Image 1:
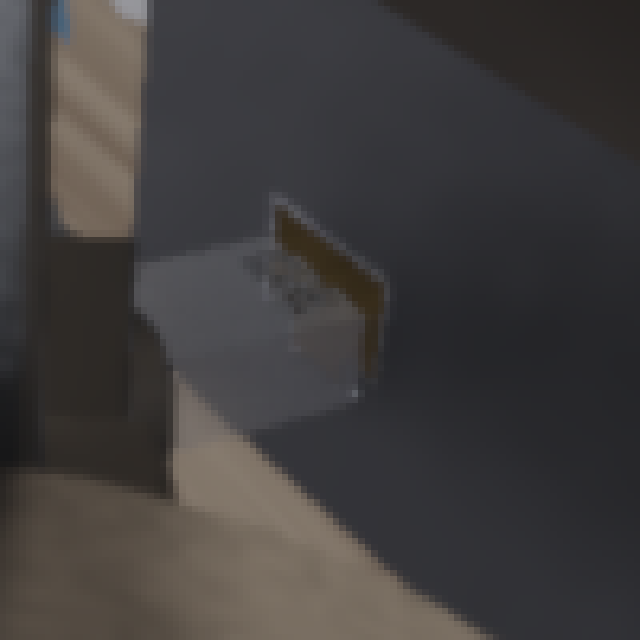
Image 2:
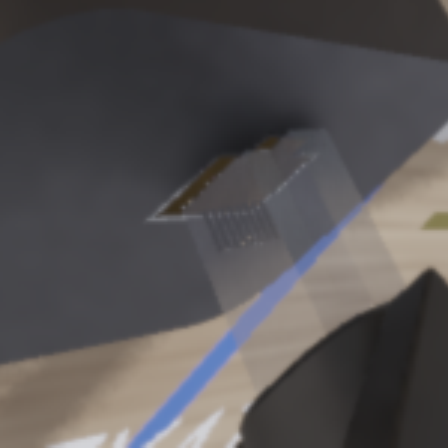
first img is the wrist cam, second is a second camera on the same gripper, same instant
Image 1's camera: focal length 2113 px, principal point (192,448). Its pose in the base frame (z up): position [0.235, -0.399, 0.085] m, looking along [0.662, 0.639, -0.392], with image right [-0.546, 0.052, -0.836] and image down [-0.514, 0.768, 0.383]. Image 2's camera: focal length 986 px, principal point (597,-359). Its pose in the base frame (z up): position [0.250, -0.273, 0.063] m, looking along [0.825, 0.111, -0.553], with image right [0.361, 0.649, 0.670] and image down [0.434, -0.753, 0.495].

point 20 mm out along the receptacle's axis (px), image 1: (61,363)
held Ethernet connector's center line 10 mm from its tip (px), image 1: (183,350)
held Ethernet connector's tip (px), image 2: (259,172)
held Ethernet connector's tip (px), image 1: (314,316)

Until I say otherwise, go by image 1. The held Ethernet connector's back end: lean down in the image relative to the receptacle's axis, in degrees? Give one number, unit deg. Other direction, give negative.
-1

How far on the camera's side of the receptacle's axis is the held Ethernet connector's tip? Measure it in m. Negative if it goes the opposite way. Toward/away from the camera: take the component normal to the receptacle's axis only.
-0.001

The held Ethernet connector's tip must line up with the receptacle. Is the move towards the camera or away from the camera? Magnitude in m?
towards, 0.001 m
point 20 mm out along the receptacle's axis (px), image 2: (337,437)

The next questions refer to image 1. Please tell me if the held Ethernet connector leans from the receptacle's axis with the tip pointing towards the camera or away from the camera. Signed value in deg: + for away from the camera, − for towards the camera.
-3
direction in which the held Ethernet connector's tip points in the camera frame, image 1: [0.86, -0.24, 0.44]

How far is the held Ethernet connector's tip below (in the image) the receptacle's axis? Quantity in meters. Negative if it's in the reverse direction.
+0.002

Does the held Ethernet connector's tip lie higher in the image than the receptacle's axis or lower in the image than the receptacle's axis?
lower
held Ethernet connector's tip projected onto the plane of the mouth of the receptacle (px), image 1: (320,315)
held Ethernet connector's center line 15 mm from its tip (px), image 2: (341,350)
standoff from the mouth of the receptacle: 0.000 m

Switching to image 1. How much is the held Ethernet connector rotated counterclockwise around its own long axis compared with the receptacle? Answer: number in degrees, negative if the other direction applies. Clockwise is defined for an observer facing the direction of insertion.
+2
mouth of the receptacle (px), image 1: (324,288)
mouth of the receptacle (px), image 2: (237,184)
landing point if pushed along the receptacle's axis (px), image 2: (257,167)

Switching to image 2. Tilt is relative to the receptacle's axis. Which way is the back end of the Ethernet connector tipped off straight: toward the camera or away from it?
The back end is tipped away from the camera.

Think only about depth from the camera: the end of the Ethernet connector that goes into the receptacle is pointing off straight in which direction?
Toward the camera

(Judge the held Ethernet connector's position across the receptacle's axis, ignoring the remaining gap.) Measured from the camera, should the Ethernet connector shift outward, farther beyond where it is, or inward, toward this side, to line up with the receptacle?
Outward

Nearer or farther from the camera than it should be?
nearer
